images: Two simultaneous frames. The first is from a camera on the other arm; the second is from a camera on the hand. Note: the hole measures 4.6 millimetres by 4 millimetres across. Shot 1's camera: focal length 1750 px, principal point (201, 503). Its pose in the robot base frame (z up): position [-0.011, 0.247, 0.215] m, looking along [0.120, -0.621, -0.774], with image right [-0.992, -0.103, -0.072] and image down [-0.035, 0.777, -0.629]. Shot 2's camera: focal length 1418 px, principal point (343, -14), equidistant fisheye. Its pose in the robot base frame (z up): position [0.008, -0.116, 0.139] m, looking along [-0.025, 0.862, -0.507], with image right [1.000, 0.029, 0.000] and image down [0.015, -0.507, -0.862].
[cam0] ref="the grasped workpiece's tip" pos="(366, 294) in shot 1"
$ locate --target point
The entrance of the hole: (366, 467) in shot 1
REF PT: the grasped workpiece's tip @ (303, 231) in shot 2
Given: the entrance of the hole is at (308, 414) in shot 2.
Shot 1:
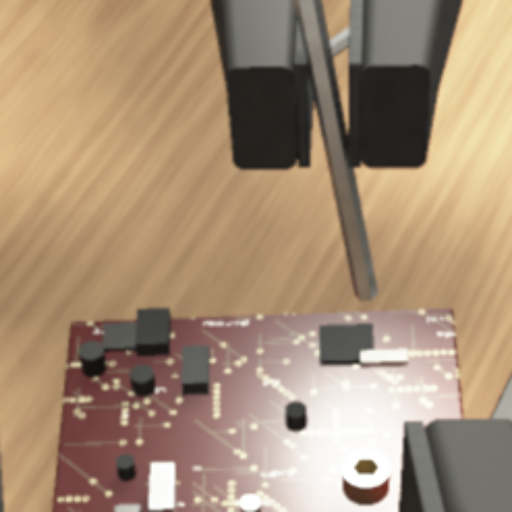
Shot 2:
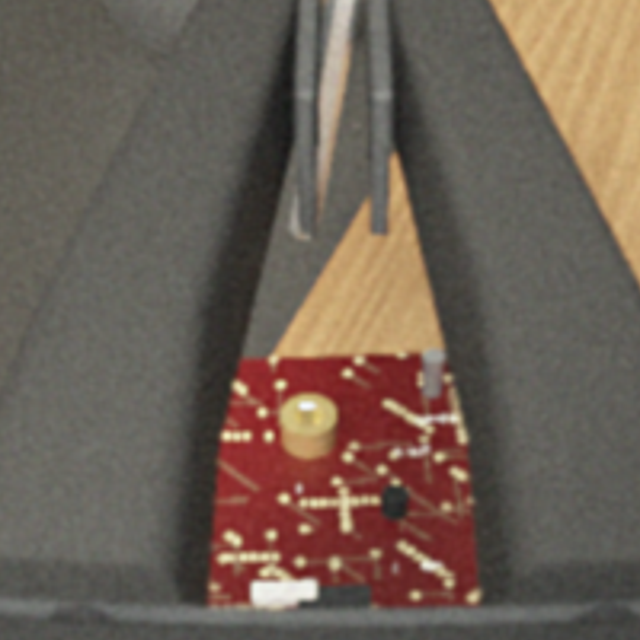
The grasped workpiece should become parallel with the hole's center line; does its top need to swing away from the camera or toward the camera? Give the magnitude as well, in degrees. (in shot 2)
Away, 1°
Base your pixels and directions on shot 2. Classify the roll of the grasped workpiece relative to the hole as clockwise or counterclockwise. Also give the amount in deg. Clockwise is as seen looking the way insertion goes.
Unclear from this view: somewhere between 28° clockwise and 1° counterclockwise. A closer look or another angle would help.
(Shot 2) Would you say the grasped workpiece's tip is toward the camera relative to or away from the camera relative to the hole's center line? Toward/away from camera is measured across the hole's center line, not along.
Toward
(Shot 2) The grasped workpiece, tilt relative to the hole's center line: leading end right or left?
Left
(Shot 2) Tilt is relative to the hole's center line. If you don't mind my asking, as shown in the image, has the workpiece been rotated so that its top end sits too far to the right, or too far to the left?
Its top end sits 8° too far to the right.
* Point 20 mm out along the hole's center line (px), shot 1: (366, 393)
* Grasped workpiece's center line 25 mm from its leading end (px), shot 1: (343, 178)
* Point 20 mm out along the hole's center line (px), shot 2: (306, 327)
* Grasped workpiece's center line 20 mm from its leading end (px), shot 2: (323, 119)
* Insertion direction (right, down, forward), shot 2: [0.00, 0.86, 0.51]
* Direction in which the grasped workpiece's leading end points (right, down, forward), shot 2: [-0.15, 0.85, 0.51]
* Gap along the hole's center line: 41.5 mm
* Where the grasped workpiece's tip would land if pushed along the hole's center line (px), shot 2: (308, 426)
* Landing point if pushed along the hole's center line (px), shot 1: (366, 457)
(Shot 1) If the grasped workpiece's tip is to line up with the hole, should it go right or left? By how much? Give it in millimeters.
0.0 mm
